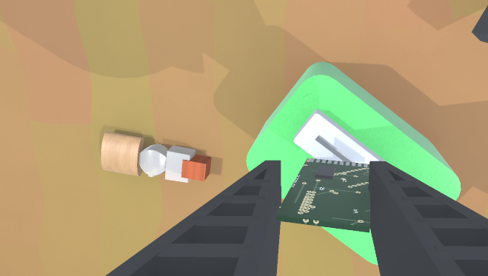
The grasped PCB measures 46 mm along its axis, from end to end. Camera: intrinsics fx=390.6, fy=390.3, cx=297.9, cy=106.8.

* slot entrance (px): (342, 156)
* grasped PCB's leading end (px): (338, 163)
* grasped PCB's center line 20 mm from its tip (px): (332, 183)
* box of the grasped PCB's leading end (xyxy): [307, 157, 370, 168]
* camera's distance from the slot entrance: 13.6 cm
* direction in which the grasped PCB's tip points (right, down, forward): [0.18, -0.16, 0.97]
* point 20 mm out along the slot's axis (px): (344, 181)
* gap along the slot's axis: 1.4 mm
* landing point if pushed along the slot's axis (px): (338, 161)
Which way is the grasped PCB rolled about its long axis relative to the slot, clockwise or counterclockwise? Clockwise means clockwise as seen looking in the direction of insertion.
counterclockwise
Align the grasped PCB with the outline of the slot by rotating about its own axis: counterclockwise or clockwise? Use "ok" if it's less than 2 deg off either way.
clockwise
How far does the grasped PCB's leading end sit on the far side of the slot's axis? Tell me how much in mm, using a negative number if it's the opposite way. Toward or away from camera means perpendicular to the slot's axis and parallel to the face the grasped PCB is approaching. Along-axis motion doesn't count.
1.7
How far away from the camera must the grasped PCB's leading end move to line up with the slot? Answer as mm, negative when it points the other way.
-1.7
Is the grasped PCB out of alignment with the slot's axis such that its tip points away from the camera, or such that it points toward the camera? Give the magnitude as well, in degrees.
away, 5 deg
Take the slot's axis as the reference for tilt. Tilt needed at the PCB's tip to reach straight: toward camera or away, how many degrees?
Toward, 5°
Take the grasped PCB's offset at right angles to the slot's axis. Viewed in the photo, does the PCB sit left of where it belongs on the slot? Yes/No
Yes
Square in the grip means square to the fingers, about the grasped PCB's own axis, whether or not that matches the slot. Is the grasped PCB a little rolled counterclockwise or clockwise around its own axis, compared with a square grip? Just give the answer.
clockwise
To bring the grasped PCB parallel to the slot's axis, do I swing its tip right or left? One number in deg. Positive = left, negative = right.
6
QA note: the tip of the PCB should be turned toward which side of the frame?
Left
